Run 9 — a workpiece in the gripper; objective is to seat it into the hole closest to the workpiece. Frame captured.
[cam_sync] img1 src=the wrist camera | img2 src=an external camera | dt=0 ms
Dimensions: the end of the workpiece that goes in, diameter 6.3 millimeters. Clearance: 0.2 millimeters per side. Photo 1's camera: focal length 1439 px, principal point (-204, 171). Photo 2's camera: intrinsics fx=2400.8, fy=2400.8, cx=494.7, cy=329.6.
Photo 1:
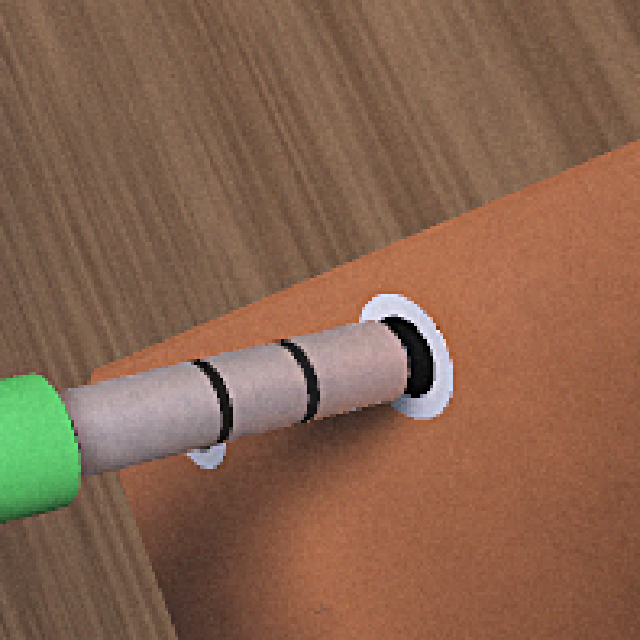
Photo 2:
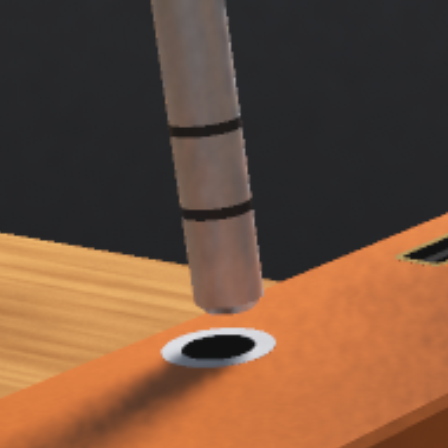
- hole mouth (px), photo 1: (404, 356)
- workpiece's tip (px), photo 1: (389, 358)
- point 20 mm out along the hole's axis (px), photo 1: (192, 425)
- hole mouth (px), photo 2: (218, 347)
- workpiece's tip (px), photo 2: (230, 307)
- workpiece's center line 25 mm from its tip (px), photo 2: (192, 34)
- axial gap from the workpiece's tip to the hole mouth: 3 mm
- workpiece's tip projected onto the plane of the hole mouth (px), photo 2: (233, 339)
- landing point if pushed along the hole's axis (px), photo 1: (420, 347)

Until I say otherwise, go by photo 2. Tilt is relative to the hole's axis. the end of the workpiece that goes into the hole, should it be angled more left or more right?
left

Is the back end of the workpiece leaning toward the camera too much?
No

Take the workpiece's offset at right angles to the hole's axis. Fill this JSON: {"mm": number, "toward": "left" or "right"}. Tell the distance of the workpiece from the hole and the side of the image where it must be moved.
{"mm": 1, "toward": "left"}

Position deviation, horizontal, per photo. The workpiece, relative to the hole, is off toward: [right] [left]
Right

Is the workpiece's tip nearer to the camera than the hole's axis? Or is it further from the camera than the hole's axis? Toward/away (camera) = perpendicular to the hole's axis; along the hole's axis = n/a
further

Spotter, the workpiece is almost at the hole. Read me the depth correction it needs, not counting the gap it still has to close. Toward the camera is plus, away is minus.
+2 mm
